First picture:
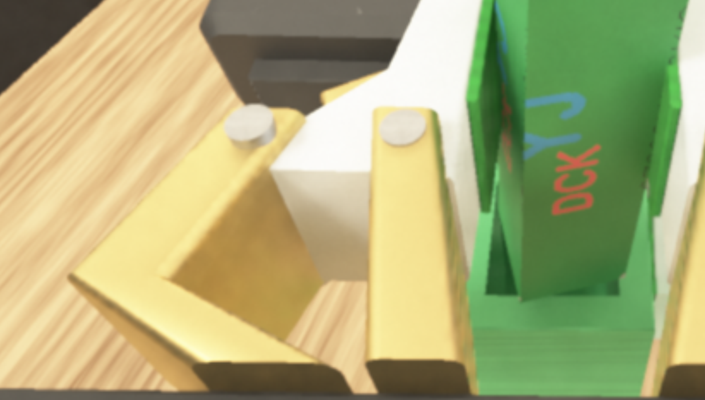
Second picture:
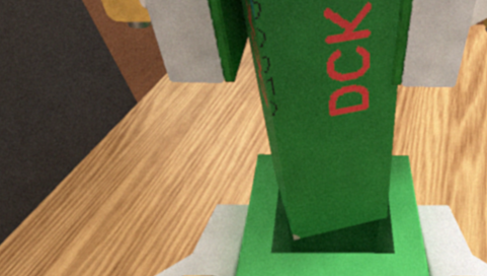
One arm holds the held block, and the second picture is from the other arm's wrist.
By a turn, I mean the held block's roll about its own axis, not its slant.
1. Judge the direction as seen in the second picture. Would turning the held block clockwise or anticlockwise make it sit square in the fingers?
Clockwise
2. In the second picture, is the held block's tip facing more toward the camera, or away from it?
Away
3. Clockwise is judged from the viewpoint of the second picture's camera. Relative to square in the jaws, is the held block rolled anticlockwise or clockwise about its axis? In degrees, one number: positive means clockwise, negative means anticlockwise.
-17
